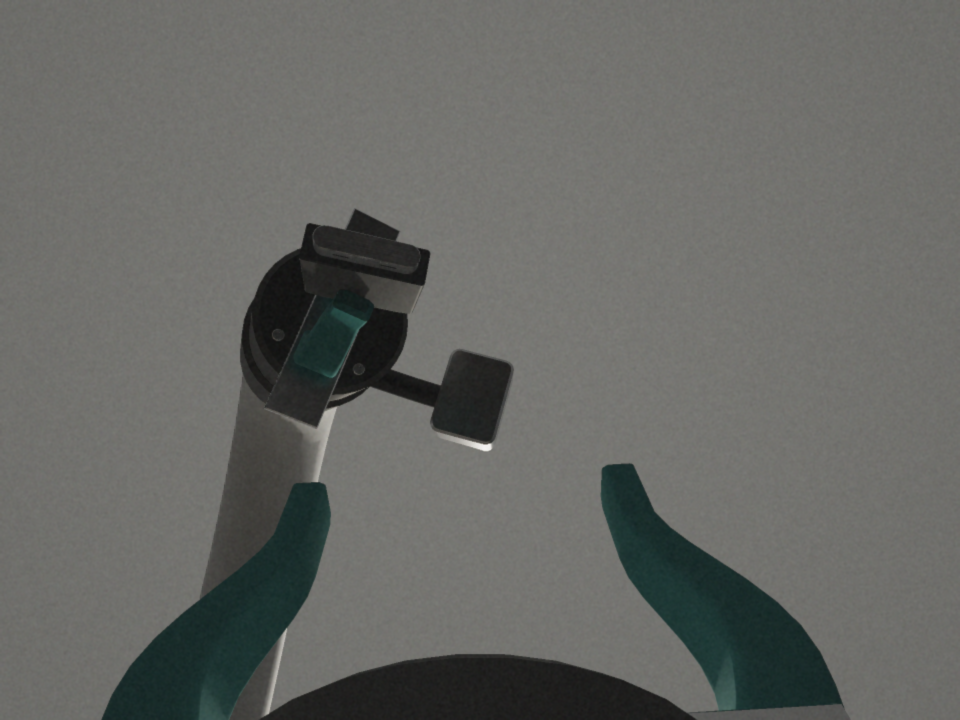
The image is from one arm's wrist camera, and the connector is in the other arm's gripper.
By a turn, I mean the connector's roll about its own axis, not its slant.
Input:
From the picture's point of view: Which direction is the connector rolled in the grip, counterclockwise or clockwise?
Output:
Counterclockwise

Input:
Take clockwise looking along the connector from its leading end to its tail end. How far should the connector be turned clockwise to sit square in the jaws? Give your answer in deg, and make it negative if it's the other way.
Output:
11

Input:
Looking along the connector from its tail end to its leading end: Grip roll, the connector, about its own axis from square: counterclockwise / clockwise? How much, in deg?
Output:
11 deg clockwise

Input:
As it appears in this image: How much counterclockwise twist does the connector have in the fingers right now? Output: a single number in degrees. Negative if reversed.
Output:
11
